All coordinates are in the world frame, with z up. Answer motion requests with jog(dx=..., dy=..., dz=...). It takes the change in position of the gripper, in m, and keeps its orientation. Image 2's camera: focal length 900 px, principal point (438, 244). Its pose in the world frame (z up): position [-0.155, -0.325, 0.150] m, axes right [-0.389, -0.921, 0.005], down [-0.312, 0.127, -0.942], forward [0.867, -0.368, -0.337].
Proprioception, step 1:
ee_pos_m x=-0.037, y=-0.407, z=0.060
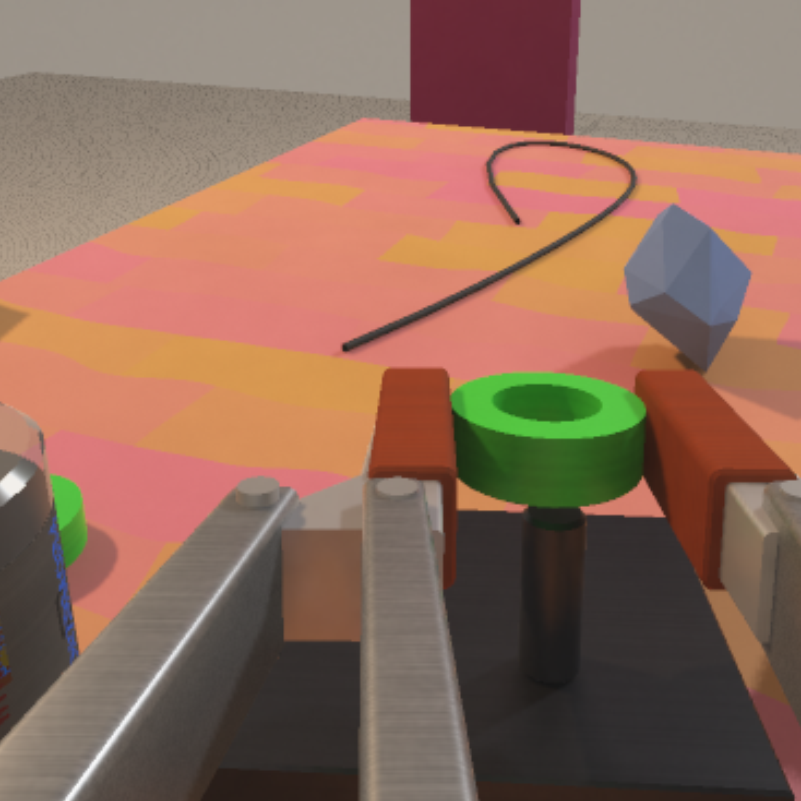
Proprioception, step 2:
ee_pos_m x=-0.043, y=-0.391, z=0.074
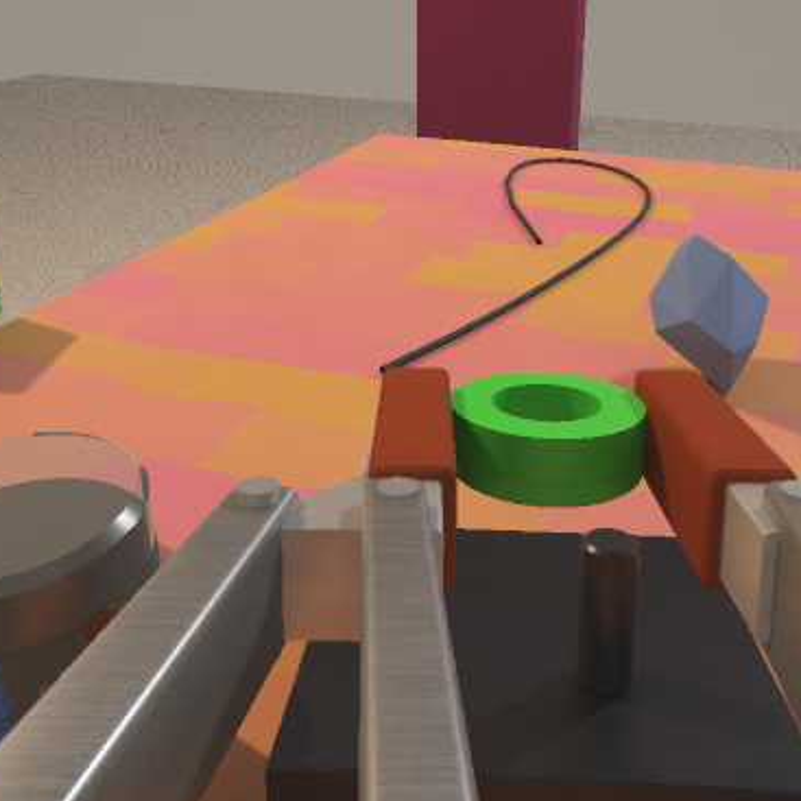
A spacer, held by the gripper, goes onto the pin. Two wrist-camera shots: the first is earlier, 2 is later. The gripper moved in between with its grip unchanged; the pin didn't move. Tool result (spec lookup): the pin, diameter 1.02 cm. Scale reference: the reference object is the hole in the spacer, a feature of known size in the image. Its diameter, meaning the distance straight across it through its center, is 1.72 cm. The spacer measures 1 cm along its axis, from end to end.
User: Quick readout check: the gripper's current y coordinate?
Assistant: -0.391
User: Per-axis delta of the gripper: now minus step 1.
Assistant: x=-0.006, y=0.016, z=0.014
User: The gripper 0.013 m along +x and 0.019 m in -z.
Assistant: jog(dx=0.013, dy=0.000, dz=-0.019)
